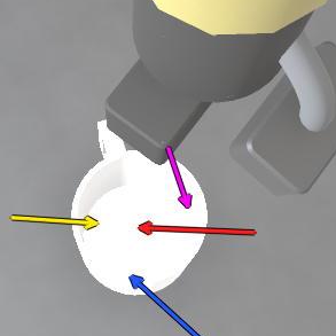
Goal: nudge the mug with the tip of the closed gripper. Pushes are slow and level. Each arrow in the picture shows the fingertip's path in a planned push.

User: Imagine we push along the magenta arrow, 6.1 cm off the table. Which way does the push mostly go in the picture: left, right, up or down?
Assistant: down

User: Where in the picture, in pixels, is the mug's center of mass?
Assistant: (134, 220)

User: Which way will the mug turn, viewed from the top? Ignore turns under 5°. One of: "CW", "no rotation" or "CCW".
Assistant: CW
